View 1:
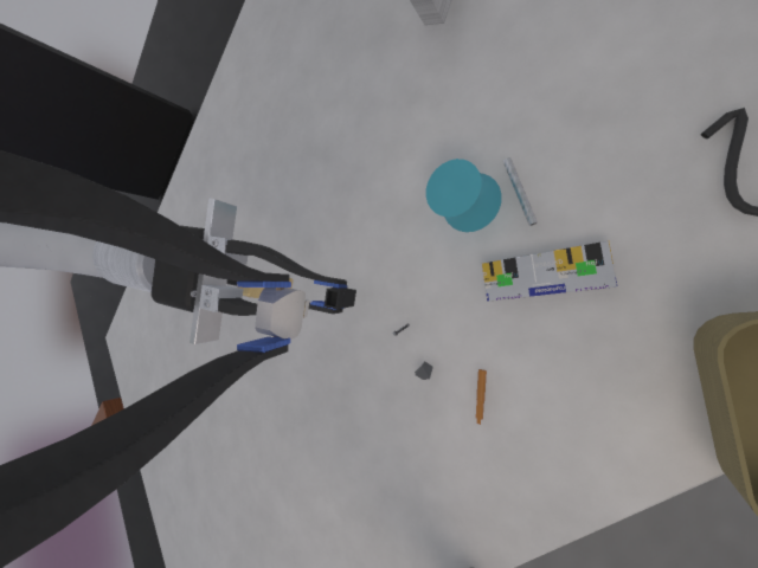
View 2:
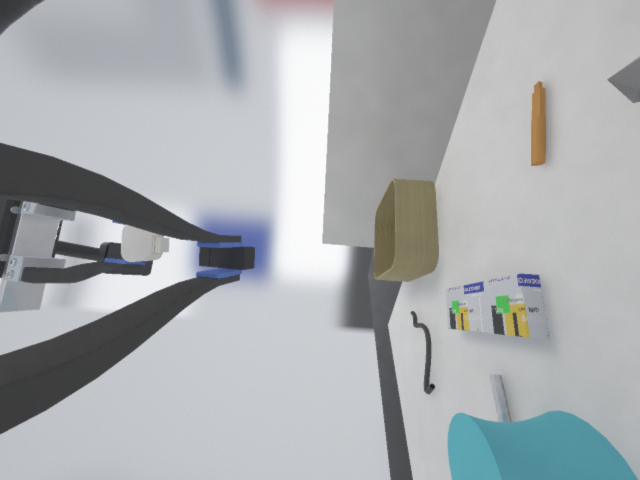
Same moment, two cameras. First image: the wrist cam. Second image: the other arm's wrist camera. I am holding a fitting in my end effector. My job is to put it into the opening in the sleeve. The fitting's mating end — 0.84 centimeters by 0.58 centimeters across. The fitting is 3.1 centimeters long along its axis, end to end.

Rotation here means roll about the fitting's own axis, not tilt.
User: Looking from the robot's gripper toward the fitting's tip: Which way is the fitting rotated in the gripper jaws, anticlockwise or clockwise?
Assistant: clockwise
